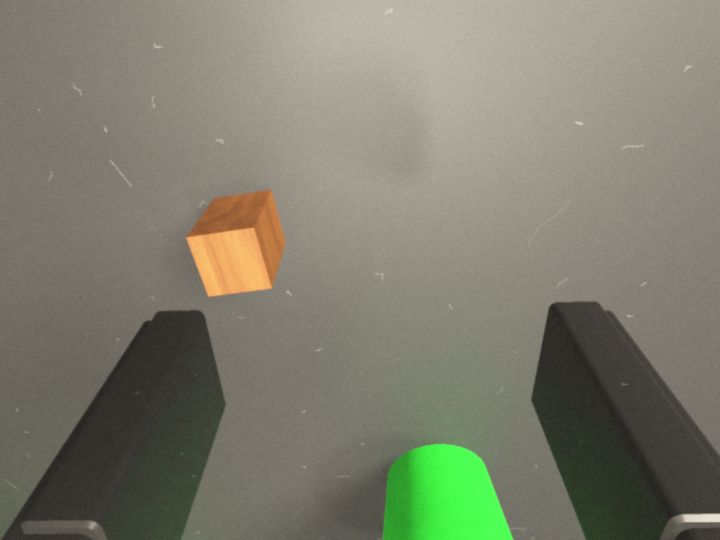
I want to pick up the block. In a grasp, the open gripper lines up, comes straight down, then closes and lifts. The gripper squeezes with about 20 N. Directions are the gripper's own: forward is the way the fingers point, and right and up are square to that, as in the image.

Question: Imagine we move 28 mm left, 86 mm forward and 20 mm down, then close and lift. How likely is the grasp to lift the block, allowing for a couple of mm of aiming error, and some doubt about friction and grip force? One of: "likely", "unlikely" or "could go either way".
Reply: could go either way

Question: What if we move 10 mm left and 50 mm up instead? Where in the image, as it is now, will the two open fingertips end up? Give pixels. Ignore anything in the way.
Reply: [70, 72] and [515, 56]

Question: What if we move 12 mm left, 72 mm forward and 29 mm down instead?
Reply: [253, 286] and [426, 282]

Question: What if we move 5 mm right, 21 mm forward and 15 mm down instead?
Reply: [270, 348] and [521, 343]
